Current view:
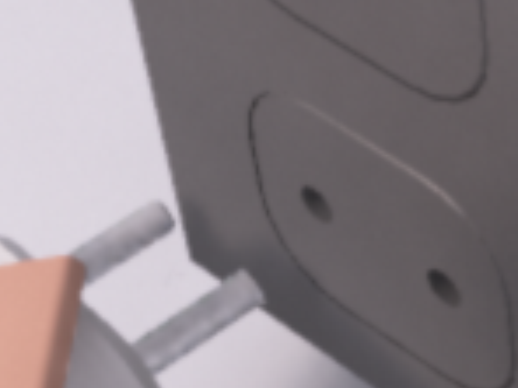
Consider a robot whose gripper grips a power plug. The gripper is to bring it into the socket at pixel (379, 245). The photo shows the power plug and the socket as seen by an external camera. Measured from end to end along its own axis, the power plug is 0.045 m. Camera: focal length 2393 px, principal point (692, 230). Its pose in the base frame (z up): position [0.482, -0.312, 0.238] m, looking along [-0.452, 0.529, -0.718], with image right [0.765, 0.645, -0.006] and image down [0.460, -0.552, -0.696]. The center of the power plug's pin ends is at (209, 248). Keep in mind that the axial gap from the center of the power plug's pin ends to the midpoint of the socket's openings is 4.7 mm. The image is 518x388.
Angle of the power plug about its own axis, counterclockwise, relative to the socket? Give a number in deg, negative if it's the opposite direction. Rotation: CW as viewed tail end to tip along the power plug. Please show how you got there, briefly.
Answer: Across its tip, its midline runs from (204, 234) to (215, 261)
Matched to the socket, that would run from (205, 236) to (213, 260)
So it's rolled about 9° counterclockwise
So: 9
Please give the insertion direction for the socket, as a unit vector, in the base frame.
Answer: [0.00, 1.00, 0.00]
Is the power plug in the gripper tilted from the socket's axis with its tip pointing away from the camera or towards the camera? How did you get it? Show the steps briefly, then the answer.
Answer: If it were straight, the power plug would be seen about 67° from end-on
It's seen about 75° from end-on
Its tail end leans 75 - 67 = 8° away from the camera, so its tip points towards the camera
So: Towards
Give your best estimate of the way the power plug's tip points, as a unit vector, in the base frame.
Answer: [0.13, 0.99, 0.07]
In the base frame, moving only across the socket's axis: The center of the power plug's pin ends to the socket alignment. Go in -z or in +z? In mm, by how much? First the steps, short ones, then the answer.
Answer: Move down in the image ≈ 10.9 mm, along [0.78, 0.00, -0.62]
Move away from the camera ≈ -25.0 mm, along [-0.62, 0.00, -0.78]
z: 10.9 × -0.62 + -25.0 × -0.78 = 12.7 mm
So: +z, 12.7 mm
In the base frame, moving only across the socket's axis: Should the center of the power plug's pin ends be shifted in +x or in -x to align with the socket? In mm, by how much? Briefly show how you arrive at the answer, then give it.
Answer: Move down in the image ≈ 10.9 mm, along [0.78, 0.00, -0.62]
Move away from the camera ≈ -25.0 mm, along [-0.62, 0.00, -0.78]
x: 10.9 × 0.78 + -25.0 × -0.62 = 24.0 mm
So: +x, 24.0 mm
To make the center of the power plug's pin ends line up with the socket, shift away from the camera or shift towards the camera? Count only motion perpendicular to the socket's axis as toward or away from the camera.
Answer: Towards
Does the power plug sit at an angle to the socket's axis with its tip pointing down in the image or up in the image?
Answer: Down
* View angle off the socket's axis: 64°
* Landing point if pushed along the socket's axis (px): (240, 225)
